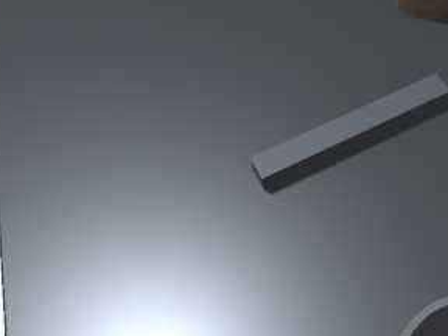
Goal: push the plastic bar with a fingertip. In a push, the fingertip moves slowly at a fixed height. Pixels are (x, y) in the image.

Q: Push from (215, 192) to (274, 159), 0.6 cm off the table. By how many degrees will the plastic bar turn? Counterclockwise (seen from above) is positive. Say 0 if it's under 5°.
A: 0
